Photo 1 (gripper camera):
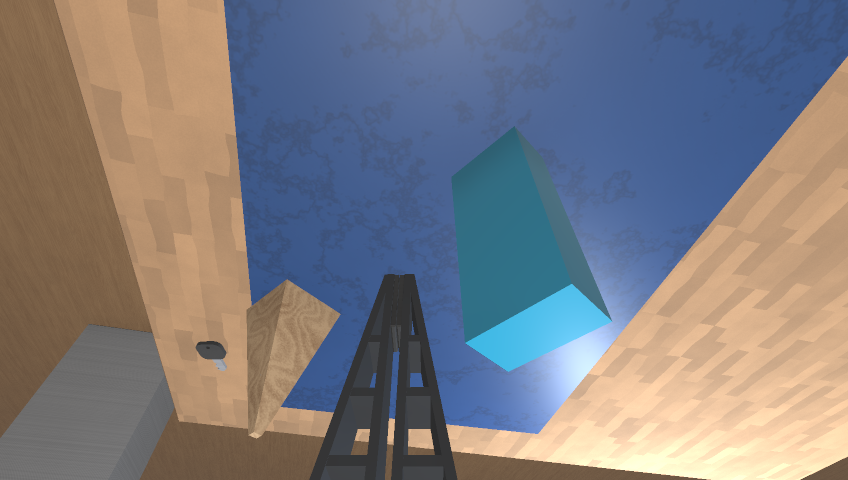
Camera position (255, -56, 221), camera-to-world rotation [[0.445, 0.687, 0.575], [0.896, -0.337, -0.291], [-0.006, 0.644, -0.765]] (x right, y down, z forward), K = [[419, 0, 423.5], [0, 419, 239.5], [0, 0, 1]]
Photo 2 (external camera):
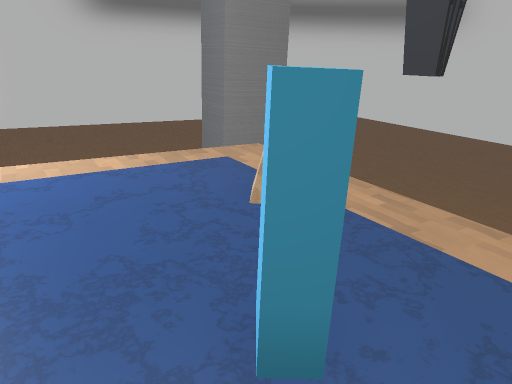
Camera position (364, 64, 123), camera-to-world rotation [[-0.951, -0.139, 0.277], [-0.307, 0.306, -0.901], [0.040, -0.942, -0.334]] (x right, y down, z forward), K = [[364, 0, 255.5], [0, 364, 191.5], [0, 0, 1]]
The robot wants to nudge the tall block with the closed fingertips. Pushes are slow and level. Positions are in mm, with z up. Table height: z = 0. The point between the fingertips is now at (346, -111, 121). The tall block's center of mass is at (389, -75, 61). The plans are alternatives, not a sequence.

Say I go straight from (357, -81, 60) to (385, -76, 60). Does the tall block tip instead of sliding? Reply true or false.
true

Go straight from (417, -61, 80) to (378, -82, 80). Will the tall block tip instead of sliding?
Yes.

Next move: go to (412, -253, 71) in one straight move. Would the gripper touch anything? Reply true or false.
false

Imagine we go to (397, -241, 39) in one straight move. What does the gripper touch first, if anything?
Nothing

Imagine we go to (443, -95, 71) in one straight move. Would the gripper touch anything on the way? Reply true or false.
true
